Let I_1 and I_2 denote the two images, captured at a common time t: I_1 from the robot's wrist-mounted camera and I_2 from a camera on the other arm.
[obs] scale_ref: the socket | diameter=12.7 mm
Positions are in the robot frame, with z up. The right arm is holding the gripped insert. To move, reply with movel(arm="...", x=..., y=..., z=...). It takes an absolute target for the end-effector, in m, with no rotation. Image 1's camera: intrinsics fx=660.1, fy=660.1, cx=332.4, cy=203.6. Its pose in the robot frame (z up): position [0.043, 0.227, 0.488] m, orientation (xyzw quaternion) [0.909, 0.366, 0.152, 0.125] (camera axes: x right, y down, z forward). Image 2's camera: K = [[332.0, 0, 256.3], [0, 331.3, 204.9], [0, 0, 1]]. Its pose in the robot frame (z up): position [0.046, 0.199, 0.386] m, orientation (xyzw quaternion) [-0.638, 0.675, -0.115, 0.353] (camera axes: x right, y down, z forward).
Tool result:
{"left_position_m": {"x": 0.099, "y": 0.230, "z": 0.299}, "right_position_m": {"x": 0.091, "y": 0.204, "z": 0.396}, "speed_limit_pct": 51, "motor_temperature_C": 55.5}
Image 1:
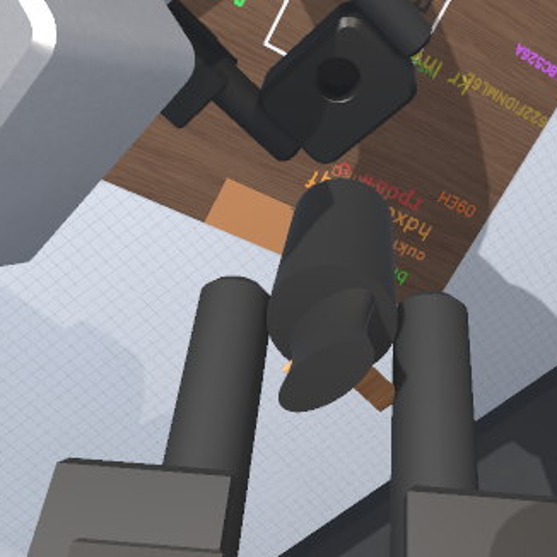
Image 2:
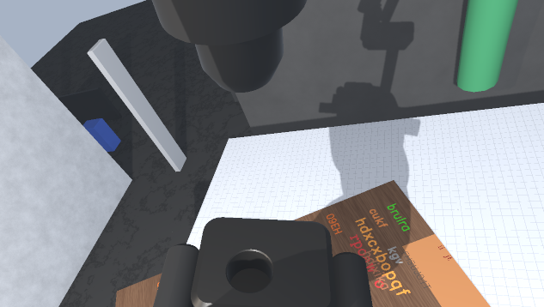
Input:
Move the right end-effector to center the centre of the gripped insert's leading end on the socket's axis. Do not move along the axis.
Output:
movel(arm="right", x=0.085, y=0.204, z=0.396)
